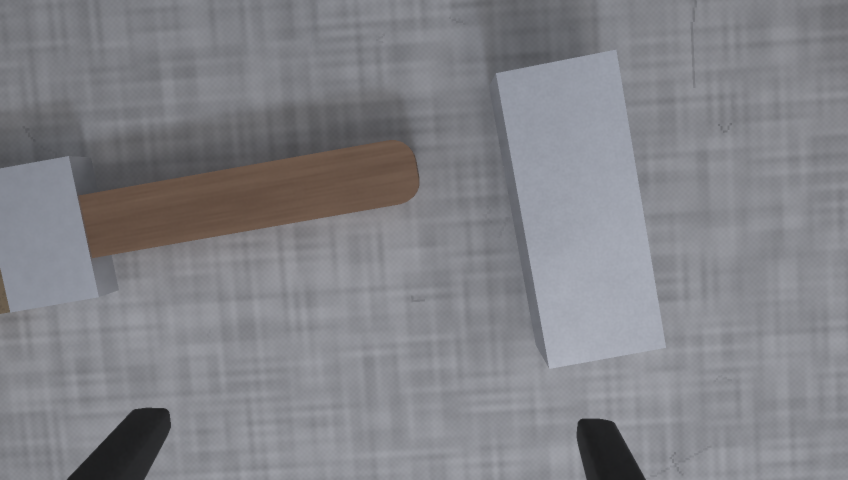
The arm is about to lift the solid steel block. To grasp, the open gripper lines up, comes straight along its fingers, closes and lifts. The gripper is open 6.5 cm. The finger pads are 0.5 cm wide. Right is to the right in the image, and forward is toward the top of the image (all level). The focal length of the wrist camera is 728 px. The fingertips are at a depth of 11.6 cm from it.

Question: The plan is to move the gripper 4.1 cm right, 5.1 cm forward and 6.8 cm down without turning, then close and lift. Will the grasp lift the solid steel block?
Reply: No
